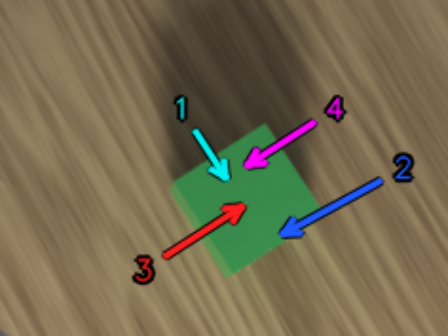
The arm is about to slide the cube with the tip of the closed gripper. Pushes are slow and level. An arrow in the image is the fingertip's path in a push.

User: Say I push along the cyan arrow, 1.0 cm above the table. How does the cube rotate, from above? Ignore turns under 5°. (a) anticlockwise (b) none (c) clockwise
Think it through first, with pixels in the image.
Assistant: The push goes from [195, 131] to [225, 177].
In the image, it goes mostly down.
The center of mass is at [245, 203]. Projected to the push's height, it's at [242, 206].
The push's line passes through the center of mass.
Pushing down, through the center of mass, slides it with almost no turn.
Answer: b
